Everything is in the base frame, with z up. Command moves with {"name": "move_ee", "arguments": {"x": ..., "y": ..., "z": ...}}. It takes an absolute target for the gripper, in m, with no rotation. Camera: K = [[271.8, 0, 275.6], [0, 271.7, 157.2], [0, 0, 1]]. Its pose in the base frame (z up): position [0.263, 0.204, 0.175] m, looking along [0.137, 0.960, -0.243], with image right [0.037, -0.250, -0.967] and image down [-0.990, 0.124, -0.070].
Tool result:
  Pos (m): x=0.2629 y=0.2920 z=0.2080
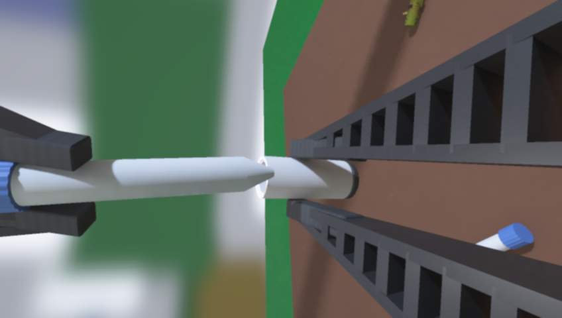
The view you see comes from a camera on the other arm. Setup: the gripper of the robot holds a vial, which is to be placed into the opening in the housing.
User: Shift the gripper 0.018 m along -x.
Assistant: {"name": "move_ee", "arguments": {"x": 0.2449, "y": 0.2920, "z": 0.2080}}
